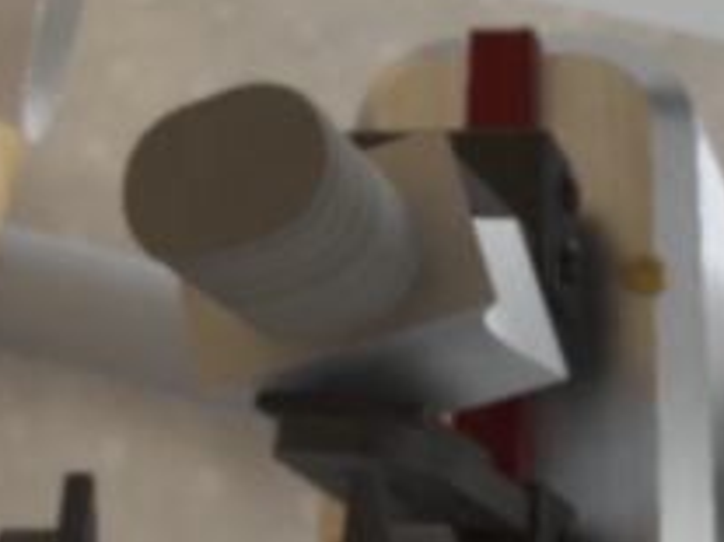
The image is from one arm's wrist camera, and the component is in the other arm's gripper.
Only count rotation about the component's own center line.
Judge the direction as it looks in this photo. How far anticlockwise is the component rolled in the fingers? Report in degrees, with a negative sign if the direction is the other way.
20
